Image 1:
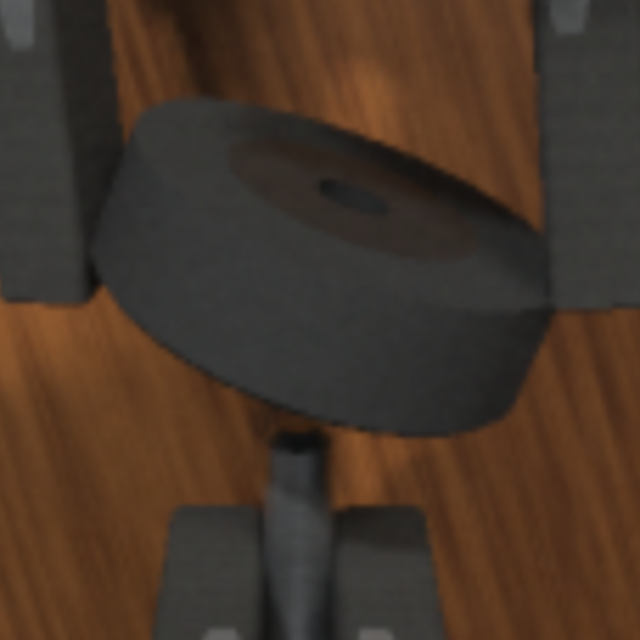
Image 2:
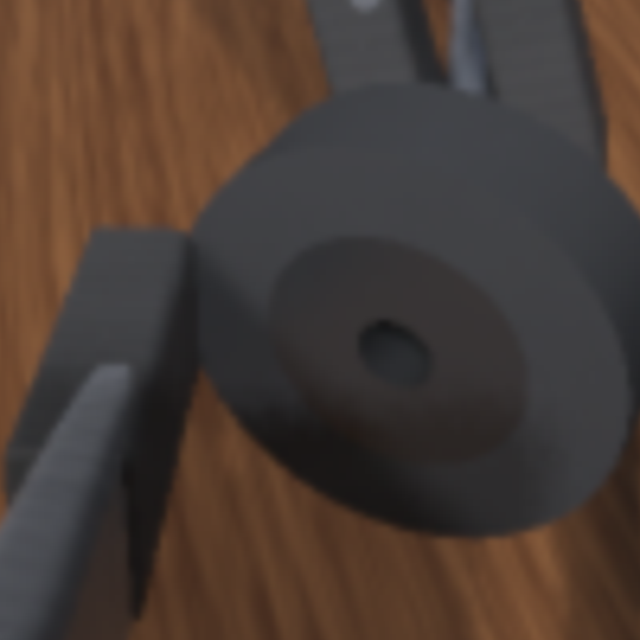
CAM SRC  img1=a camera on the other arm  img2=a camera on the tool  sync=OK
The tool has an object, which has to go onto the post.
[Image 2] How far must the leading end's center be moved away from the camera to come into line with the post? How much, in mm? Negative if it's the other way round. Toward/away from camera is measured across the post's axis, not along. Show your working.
Image 2: leading end at [456, 278], post at [463, 206]
Image 1: leading end at [304, 320], post at [298, 424]
Let g be the gap along the axis, d the offset away from image 2's camera, and s the offset to the right in image 2
s ≈ -0.1 mm
In image 2 it looks 6.4 mm out along the axis: 0.55 g + 0.84 d = 6.4
In image 1 it looks 9.3 mm out along the axis: 0.92 g + 0.37 d + 0.11 s = 9.3
Solving: g = 9.6 mm, d = 1.3 mm
=> -1.3
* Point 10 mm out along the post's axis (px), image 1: [298, 319]
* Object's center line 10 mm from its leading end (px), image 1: [344, 221]
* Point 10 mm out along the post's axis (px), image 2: [458, 268]
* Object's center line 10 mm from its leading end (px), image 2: [407, 339]
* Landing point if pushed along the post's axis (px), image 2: [461, 219]
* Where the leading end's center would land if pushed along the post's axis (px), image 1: [304, 418]
